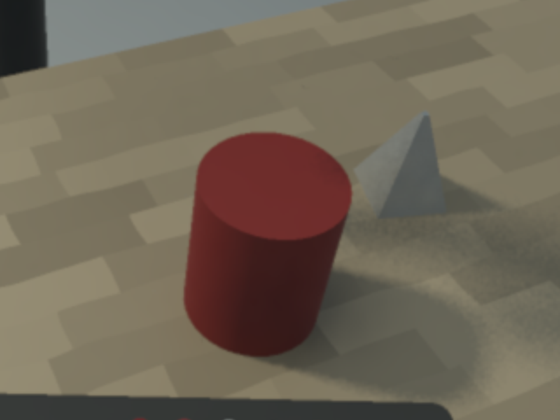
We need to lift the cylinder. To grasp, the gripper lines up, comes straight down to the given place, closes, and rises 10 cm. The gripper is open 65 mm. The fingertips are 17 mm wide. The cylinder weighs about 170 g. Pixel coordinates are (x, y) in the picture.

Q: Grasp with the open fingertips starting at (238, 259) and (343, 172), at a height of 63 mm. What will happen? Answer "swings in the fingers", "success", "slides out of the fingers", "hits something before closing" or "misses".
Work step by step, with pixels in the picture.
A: Way in: clear.
The fingers overlap it by 9 mm from their tips.
Width at the pads: 57 mm
Once gripped, the pads press on it about 10° from head-on.
Weight: about 170 g
Center of mass: (261, 245), 11 mm horizontally from the middle of where it's gripped
The pads can hold that.
Answer: success
